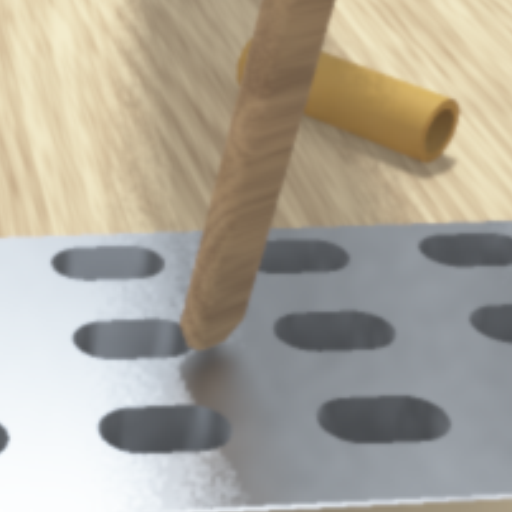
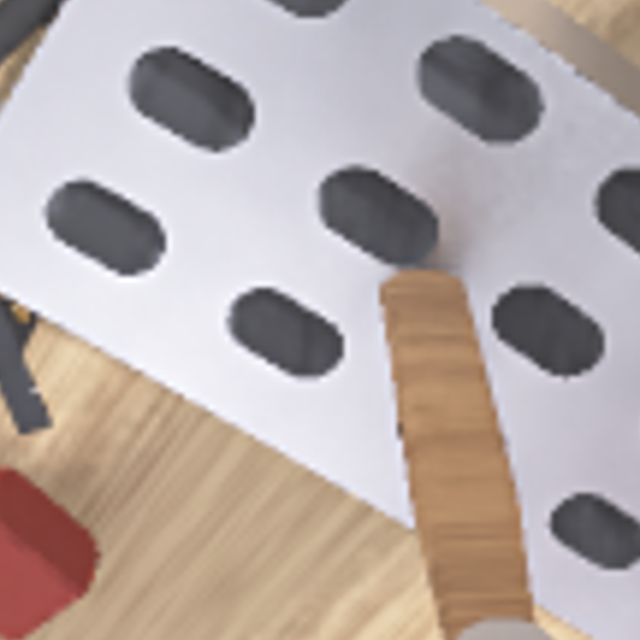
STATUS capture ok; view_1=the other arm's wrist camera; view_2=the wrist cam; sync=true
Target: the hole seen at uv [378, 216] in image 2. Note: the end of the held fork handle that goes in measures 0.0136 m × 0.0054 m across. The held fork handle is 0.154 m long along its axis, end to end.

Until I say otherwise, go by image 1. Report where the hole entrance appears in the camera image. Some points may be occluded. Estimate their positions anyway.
[134, 338]
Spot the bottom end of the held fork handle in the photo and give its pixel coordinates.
[206, 341]
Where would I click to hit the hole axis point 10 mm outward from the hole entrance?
[139, 285]
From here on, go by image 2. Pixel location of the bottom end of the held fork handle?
[419, 278]
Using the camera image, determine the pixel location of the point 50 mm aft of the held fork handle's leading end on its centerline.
[458, 467]
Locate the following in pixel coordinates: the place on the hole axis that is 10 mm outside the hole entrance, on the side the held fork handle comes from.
[376, 242]
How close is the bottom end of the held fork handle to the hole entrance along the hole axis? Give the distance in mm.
2 mm
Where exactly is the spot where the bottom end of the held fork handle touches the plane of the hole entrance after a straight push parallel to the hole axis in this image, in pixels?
[419, 273]
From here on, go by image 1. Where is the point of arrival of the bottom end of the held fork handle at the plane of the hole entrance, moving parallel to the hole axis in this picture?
[205, 349]
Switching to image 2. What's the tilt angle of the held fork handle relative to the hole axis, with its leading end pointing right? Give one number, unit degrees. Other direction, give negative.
-5
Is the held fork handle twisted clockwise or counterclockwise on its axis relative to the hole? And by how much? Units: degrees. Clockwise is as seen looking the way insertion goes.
Counterclockwise, 36 degrees
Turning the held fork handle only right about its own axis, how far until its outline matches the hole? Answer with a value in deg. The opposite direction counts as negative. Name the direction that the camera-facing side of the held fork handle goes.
36
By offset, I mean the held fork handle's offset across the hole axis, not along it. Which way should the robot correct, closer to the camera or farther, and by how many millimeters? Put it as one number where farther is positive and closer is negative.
-10 mm
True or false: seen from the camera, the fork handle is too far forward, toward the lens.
False
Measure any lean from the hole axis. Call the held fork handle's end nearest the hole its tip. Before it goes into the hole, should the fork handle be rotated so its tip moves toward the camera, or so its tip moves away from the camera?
It should be rotated so its tip moves away from the camera.
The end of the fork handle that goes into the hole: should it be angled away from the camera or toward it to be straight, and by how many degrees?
Away from the camera, 4°
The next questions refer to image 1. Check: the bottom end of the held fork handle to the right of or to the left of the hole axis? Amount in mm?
Right, 12 mm
